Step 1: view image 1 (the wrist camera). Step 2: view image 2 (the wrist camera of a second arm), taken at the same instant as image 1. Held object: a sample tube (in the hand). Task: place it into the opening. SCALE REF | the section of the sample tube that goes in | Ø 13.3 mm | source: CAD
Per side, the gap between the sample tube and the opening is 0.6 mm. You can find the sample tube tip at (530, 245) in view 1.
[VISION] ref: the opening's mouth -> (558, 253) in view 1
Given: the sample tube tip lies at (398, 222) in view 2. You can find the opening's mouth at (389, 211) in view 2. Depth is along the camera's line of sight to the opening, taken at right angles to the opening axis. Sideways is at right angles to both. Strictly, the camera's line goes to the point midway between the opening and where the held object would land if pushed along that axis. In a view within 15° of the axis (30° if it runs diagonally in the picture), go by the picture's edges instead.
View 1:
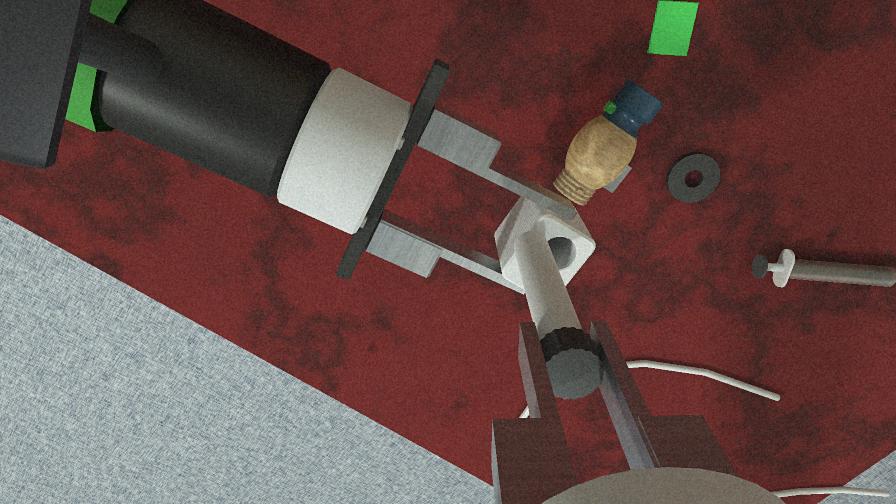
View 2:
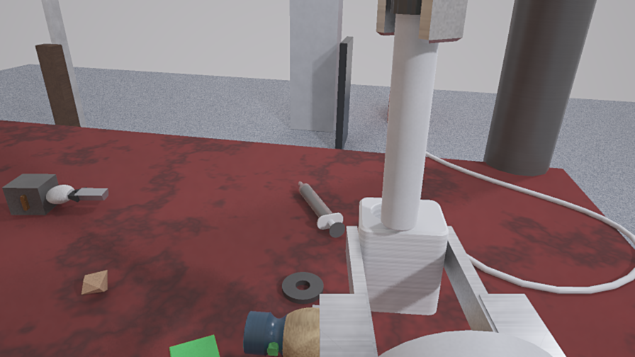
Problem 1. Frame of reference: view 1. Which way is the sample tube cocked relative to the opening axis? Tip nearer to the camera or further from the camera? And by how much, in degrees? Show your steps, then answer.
Tip at (530, 245)
50 mm back along its center line: (552, 312)
If it were straight, that would be at (552, 312)
The difference has a component of 0.0 px further from the camera
At about 2.72 px/mm, that's 0.0 / 2.72 = 0.0 mm
Its tail end leans asin(0.0 / 50) = 0° that way
Final answer: 0°
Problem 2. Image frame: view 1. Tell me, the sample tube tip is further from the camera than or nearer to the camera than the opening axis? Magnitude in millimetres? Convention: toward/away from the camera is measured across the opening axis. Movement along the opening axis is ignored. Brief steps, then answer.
View 1: tip at (530, 245), opening at (558, 253)
View 2: tip at (398, 222), opening at (389, 211)
Let g be the gap along the axis, d the offset away from view 1's camera, and s the offset to the right in view 1
s ≈ -9.1 mm
In view 1 it looks -7.1 mm out along the axis: 0.46 g + 0.88 d + 0.04 s = -7.1
In view 2 it looks -3.9 mm out along the axis: 0.87 g + 0.42 d + 0.24 s = -3.9
Solving: g = 2.3 mm, d = -8.9 mm
Final answer: Nearer, 8.9 mm
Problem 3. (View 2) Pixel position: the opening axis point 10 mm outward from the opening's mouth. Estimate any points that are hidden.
(391, 188)
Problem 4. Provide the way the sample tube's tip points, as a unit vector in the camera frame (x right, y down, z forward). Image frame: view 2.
[0.00, 0.90, 0.43]
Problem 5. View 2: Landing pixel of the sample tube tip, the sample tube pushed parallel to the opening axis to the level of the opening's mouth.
(398, 228)
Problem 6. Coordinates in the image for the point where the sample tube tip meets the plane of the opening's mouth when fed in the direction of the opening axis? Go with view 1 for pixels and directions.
(529, 242)
